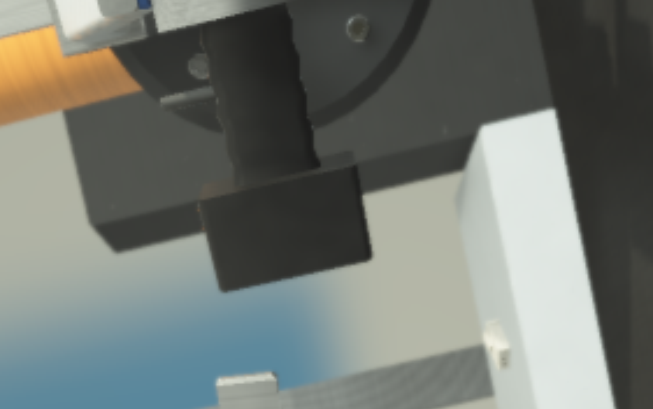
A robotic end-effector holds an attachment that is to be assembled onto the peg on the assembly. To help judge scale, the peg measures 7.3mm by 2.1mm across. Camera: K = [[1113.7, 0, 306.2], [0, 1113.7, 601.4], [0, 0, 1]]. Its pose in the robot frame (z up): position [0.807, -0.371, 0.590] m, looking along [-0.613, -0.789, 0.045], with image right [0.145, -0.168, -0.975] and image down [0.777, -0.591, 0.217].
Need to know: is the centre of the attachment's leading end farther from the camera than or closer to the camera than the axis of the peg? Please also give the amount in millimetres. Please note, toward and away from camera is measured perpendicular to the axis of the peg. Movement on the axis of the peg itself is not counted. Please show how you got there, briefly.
Leading end at (296, 265), peg at (246, 375)
Gap along the axis ≈ 11.3 mm
Pushed straight on, it lands at (307, 358)
Its miss has a component of 9.2 px farther from the camera
Scale that way ≈ 2.38 px/mm
Offset = 9.2 / 2.38 = 3.9 mm
Final answer: 3.9 mm farther
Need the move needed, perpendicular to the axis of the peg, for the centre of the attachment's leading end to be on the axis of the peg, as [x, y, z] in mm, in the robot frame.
[3.2, 2.2, 7.7]
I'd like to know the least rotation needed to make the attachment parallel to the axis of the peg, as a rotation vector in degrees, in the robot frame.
[-5, -2, 0]
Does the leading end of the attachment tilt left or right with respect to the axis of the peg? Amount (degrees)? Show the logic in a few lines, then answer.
Leading end at (296, 265)
20 mm back along its center line: (257, 84)
If it were straight, that would be at (274, 81)
The difference has a component of 16.8 px left
At about 9.08 px/mm, that's 16.8 / 9.08 = 1.9 mm
Its back end leans asin(1.9 / 20) = 5° that way, so its leading end points right
Final answer: 5° right
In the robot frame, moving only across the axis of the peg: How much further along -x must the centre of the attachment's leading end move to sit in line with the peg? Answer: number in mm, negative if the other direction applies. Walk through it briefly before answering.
Move right ≈ -7.7 mm, along [0.04, -0.09, -1.00]
Move farther from the camera ≈ -3.9 mm, along [-0.91, -0.40, 0.00]
x: -7.7 × 0.04 + -3.9 × -0.91 = 3.2 mm
Final answer: -3.2
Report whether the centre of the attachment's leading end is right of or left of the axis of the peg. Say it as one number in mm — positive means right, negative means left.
+7.7
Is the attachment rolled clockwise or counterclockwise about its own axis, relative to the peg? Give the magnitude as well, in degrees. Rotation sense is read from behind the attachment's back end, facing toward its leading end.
1° counterclockwise
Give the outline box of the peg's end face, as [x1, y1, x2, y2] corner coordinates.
[220, 371, 272, 379]
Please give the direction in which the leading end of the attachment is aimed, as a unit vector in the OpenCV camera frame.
[0.21, 0.86, 0.47]
